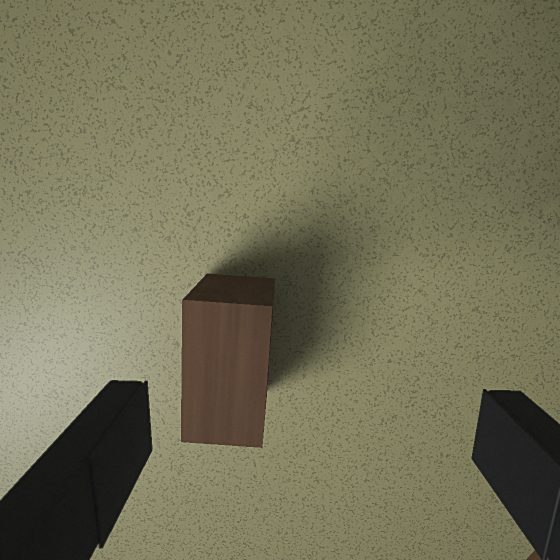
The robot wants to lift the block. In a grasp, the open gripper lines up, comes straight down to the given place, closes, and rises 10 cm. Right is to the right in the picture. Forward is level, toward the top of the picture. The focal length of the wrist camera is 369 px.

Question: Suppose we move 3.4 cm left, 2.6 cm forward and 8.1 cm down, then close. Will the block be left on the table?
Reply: No.

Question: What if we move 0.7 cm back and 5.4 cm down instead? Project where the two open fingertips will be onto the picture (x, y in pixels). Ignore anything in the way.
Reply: [195, 356] and [412, 362]

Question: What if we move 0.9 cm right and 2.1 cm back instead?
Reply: [186, 476] and [498, 485]

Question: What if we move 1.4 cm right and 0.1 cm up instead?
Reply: [197, 418] and [527, 427]

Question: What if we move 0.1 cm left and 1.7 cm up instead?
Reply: [121, 457] and [506, 467]

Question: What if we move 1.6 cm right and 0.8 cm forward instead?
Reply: [202, 391] and [535, 399]

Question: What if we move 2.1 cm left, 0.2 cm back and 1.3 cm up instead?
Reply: [56, 450] and [420, 460]

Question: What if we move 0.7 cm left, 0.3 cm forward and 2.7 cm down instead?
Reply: [156, 363] and [419, 370]
